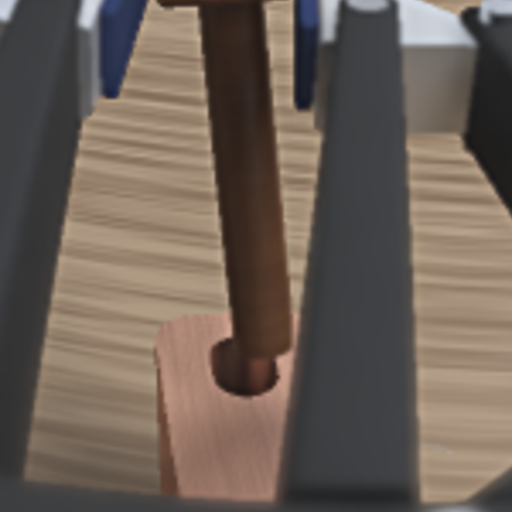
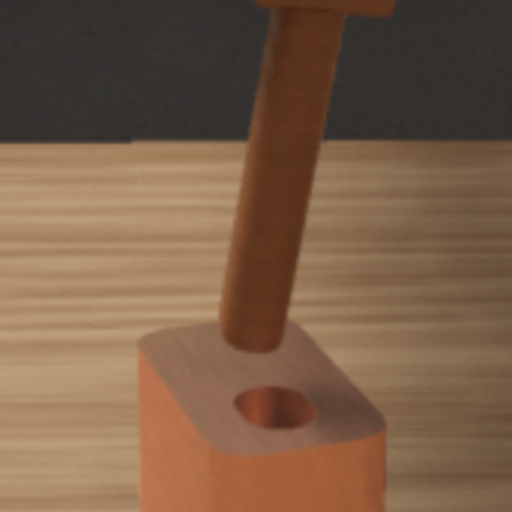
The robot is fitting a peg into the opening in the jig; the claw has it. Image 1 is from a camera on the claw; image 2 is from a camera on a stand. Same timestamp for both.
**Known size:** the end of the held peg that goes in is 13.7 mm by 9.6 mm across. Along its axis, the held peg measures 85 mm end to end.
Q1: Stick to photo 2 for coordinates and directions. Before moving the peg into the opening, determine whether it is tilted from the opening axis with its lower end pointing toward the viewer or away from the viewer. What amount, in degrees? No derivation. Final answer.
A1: away, 12 deg

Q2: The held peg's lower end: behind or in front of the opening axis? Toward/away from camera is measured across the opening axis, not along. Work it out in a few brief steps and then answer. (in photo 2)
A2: Photo 2: lower end at (250,326), opening at (275,407)
Photo 1: lower end at (264,338), opening at (243,365)
Let g be the gap along the axis, d the offset away from photo 2's camera, and s the offset to the right in photo 2
s ≈ -3.7 mm
In photo 2 it looks 12.1 mm out along the axis: 0.91 g + 0.42 d = 12.1
In photo 1 it looks 4.7 mm out along the axis: 0.7 g - 0.7 d + 0.1 s = 4.7
Solving: g = 11.4 mm, d = 4.1 mm
So: behind

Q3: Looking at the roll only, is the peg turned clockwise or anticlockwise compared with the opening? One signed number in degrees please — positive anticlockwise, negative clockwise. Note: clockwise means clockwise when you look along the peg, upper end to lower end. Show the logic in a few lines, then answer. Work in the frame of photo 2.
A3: Across its lower end, its midline runs from (219,324) to (281,328)
Matched to the opening, that would run from (220,328) to (279,324)
So it's rolled about 12° clockwise
So: -12

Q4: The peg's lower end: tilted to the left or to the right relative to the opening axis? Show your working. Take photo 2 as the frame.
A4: Lower end at (250,326)
50 mm back along its center line: (303,37)
If it were straight, that would be at (248,8)
The difference has a component of 54.8 px to the right
At about 6.92 px/mm, that's 54.8 / 6.92 = 7.9 mm
Its upper end leans asin(7.9 / 50) = 9° that way, so its lower end points to the left
So: left

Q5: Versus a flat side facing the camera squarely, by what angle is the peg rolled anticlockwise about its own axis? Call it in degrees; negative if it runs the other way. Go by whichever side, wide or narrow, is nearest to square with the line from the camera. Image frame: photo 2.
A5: 12
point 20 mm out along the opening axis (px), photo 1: (247,281)
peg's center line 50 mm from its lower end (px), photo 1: (235,48)
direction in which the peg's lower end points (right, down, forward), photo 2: [-0.14, 0.90, 0.42]
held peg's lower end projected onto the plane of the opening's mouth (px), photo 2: (250,396)
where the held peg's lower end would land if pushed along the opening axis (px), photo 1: (261,384)
